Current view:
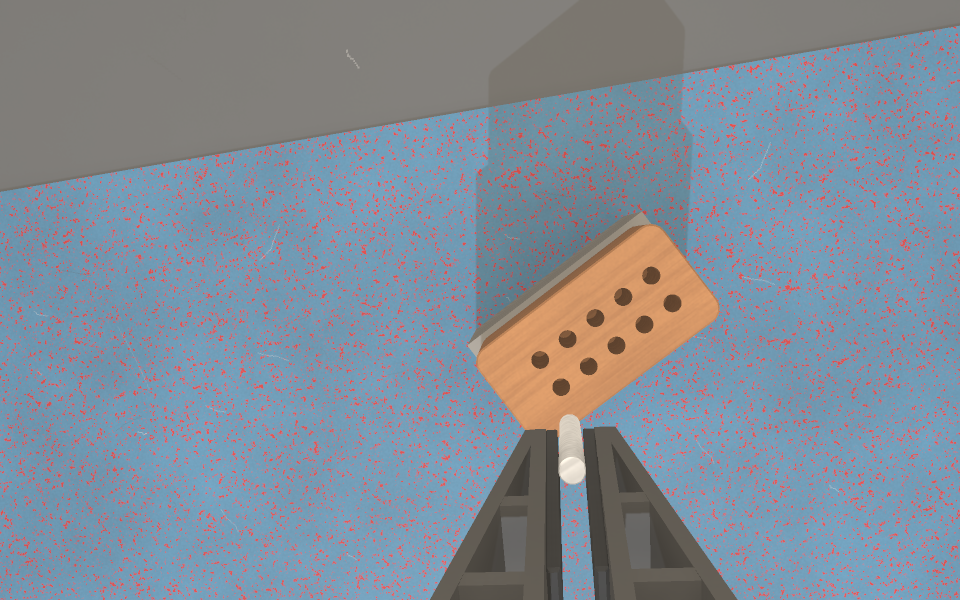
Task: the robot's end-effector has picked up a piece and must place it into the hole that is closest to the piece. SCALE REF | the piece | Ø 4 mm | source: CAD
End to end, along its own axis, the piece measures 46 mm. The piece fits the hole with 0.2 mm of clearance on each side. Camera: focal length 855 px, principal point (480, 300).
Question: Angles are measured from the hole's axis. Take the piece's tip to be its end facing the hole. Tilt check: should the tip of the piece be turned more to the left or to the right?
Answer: left
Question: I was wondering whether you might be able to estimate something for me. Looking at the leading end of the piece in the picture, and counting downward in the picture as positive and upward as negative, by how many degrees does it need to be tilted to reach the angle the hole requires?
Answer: -3.7°
